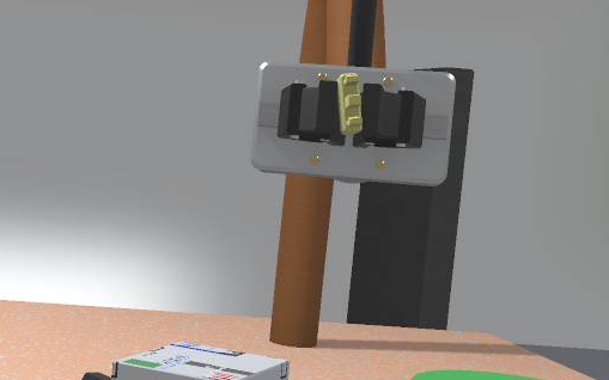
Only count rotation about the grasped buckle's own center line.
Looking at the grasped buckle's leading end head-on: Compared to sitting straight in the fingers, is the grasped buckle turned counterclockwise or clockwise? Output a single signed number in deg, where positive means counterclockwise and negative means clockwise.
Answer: +9.5
